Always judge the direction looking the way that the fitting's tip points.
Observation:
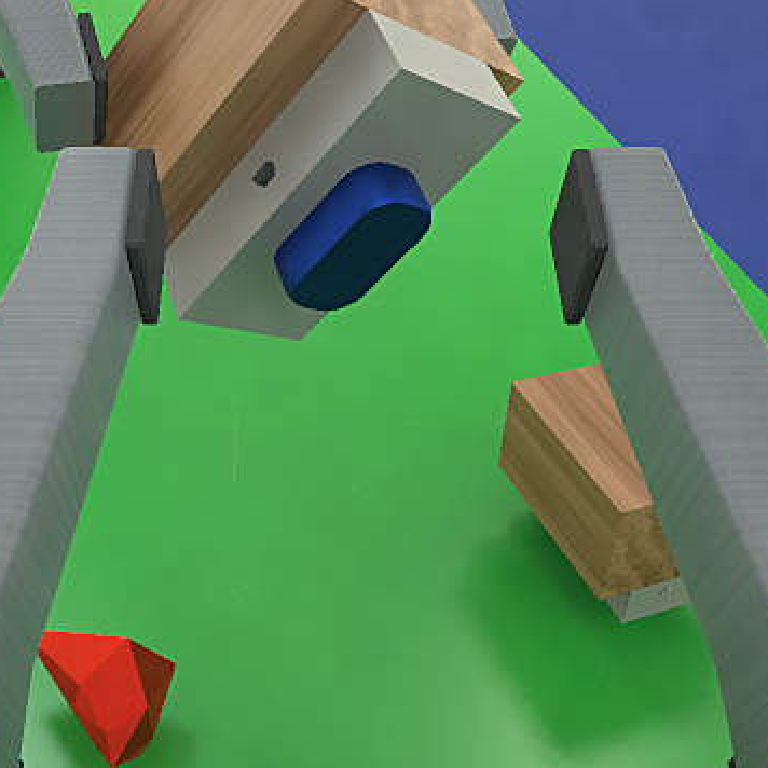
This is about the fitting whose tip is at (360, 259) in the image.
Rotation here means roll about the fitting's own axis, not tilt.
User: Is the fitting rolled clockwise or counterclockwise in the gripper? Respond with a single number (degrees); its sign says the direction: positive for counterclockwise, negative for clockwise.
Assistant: 30

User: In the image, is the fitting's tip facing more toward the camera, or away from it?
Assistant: toward

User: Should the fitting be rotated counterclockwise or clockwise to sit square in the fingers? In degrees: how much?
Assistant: 30 deg clockwise
